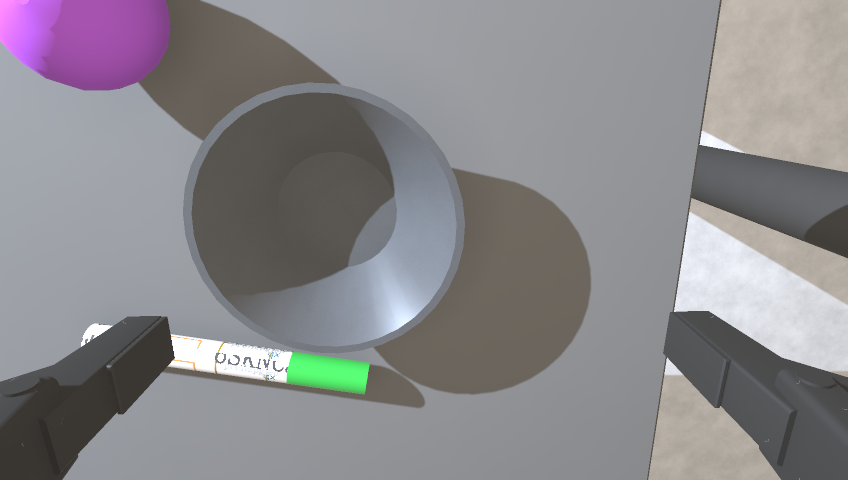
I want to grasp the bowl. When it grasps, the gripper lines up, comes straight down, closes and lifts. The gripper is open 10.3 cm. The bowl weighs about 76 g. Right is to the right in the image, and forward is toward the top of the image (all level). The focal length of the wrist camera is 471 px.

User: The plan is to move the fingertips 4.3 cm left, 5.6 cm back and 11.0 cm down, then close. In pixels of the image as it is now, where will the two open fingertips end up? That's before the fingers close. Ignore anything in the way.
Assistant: (216, 327) and (438, 325)

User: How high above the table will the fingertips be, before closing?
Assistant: 2.4 cm

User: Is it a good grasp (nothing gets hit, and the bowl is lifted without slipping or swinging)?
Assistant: No
